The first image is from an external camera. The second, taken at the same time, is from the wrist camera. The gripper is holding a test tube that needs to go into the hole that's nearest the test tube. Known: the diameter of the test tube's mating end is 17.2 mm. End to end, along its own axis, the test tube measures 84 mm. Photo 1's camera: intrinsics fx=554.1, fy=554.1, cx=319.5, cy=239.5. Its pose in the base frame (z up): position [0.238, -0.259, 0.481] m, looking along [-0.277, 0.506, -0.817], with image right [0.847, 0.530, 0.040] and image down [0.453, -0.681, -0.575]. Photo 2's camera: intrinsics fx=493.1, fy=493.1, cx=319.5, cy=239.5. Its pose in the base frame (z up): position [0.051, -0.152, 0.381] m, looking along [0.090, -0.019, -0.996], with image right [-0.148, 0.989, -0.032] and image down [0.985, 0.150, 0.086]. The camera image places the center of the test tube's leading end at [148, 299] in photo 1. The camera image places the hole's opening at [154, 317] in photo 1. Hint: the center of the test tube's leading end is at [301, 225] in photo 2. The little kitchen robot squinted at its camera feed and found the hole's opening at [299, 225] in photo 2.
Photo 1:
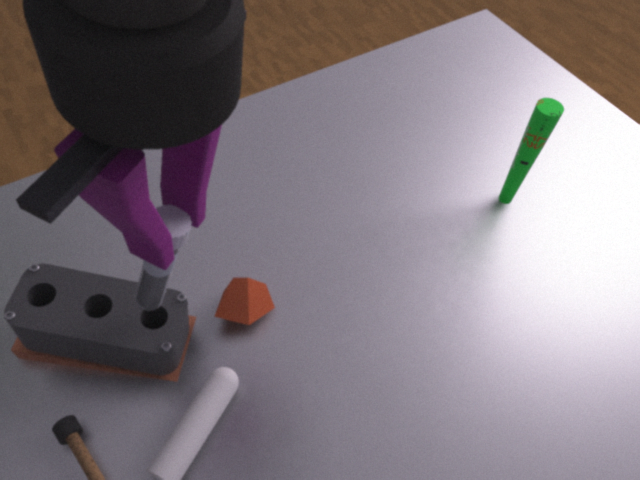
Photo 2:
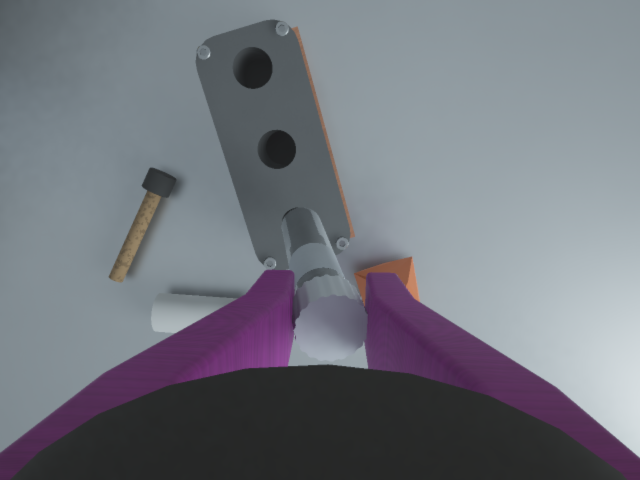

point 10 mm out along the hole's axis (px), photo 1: [153, 310]
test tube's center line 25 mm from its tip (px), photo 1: [154, 279]
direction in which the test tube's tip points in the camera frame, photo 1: [-0.37, 0.57, 0.74]
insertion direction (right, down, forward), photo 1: [-0.17, 0.55, 0.82]
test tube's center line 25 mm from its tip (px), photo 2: [307, 247]
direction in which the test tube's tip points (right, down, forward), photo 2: [-0.14, -0.37, 0.92]
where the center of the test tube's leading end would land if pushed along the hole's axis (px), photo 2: [302, 218]
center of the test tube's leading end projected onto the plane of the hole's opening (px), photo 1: [150, 312]
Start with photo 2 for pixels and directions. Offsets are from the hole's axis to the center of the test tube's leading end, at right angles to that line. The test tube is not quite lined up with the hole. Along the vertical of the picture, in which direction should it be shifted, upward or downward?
Downward
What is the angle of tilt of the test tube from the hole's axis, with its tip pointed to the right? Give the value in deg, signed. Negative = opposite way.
-8
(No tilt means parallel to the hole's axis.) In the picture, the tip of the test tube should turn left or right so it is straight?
right
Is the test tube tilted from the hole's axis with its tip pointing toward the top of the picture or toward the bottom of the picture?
up
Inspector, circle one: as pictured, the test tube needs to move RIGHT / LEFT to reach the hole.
Left
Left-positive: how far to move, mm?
2 mm
